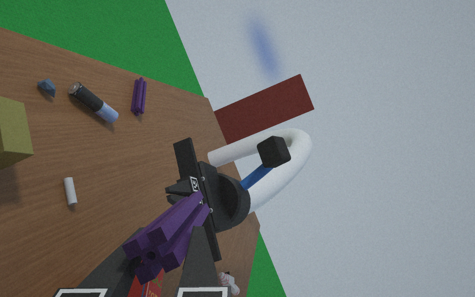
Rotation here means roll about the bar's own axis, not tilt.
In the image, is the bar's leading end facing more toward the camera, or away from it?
Away
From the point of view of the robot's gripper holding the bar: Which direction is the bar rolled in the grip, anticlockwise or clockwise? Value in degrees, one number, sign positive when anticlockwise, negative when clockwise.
25.2
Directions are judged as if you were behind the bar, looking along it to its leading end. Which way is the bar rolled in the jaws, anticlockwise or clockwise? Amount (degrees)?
25.2° anticlockwise
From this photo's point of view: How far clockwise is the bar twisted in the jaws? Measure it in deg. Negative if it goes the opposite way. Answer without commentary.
-25.2
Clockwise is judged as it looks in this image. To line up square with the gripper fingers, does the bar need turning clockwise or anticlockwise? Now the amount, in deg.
25.2° clockwise
